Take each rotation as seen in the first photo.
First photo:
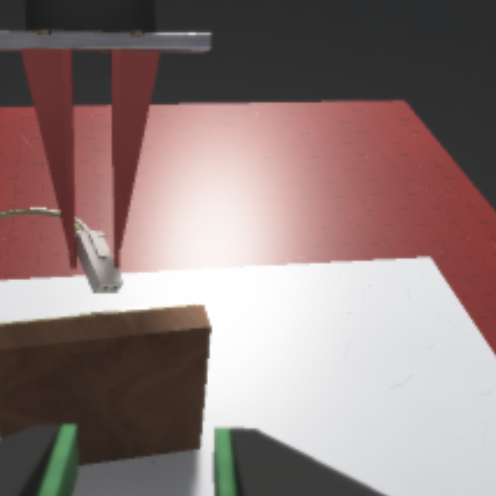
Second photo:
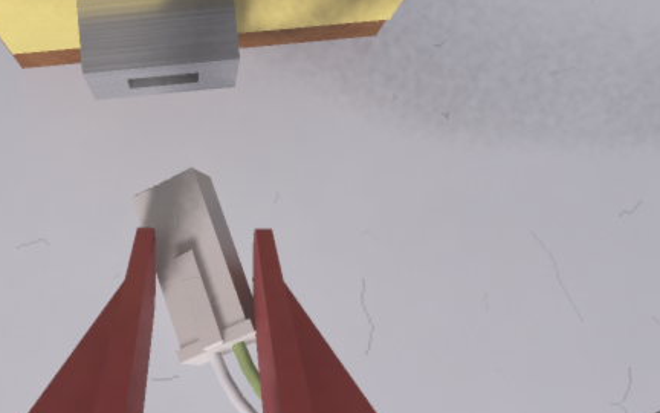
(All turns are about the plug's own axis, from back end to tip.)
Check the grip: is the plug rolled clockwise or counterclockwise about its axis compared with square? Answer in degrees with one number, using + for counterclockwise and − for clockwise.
-26
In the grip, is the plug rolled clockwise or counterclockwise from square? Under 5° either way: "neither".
clockwise
